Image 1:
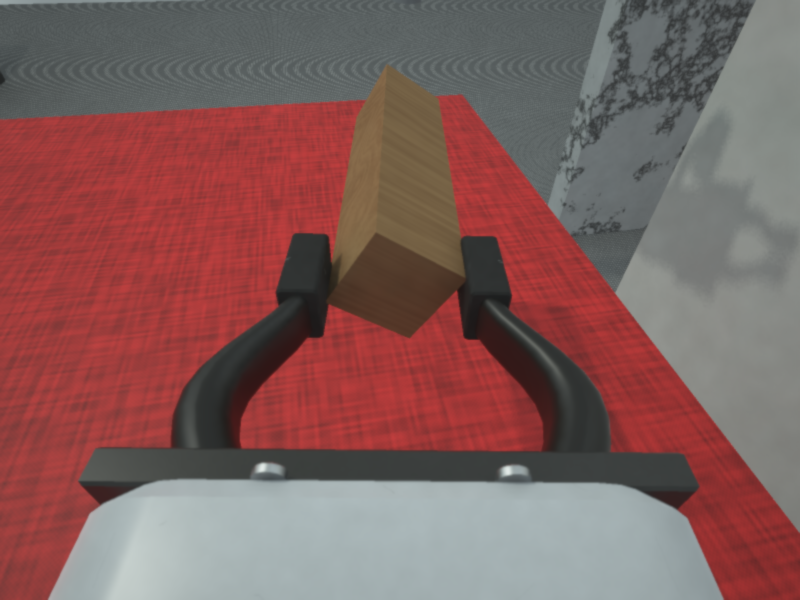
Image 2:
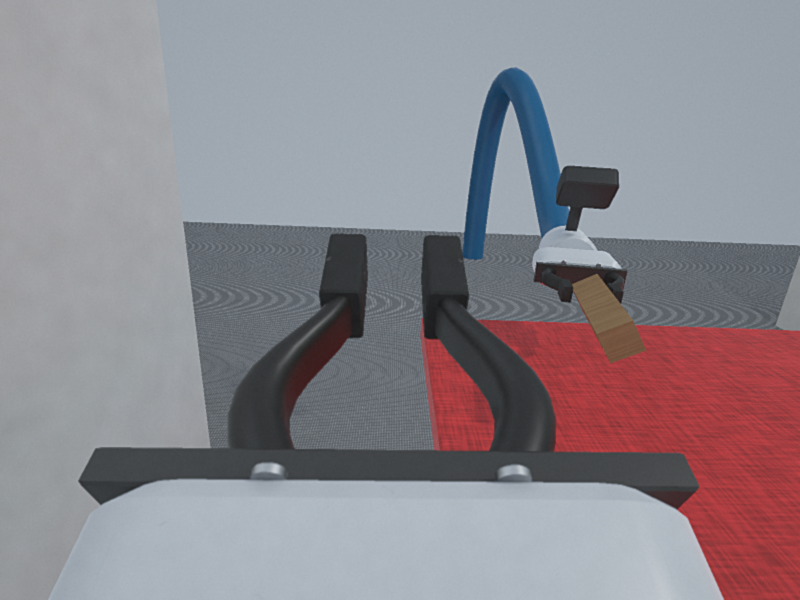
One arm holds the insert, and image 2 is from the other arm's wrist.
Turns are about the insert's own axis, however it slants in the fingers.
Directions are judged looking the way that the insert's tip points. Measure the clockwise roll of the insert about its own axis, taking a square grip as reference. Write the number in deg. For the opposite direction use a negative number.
31
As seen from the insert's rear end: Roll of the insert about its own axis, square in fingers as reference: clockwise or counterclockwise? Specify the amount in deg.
Clockwise, 31 degrees
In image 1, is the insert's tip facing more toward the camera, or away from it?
Away
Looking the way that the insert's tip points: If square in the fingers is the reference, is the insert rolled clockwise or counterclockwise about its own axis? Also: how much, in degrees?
Clockwise, 31 degrees
